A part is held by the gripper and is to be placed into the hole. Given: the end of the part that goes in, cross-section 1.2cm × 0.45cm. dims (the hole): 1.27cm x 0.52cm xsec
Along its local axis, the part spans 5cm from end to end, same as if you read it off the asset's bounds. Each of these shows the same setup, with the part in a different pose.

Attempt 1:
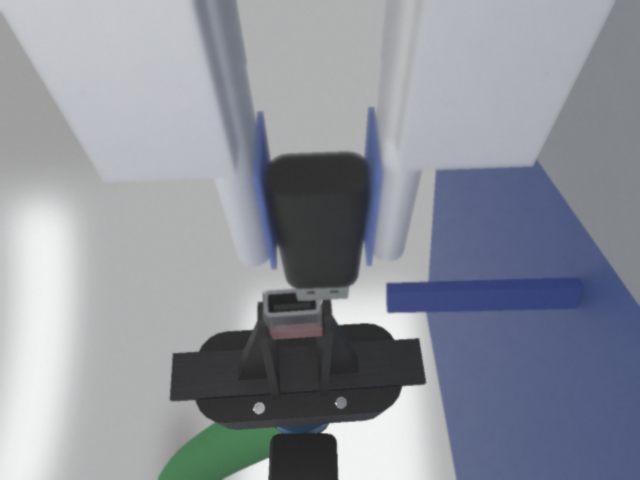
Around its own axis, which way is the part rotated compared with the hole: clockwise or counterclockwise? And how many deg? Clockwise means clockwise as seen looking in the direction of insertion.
2° clockwise
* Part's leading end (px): [322, 291]

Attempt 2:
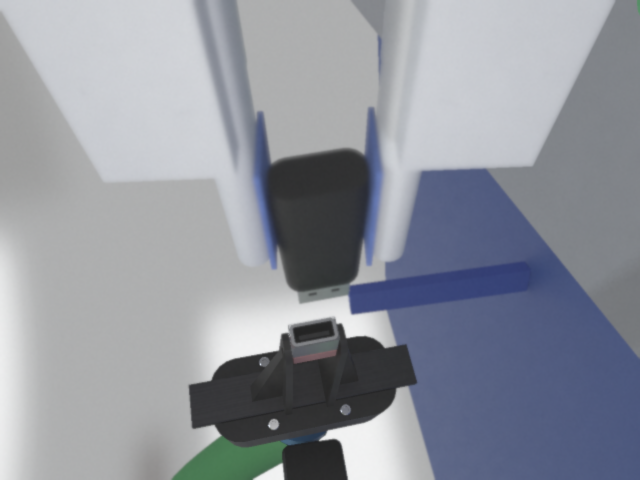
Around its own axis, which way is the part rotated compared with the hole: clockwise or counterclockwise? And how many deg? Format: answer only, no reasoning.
1° clockwise
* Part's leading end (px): [322, 291]

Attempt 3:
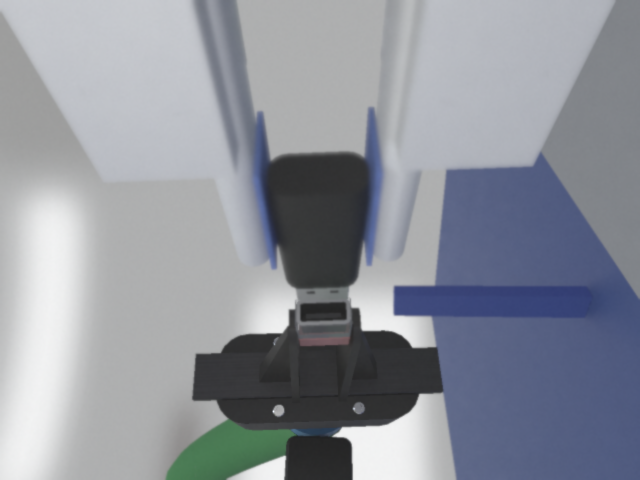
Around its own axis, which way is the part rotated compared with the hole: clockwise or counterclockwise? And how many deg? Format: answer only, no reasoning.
0°
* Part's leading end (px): [322, 291]
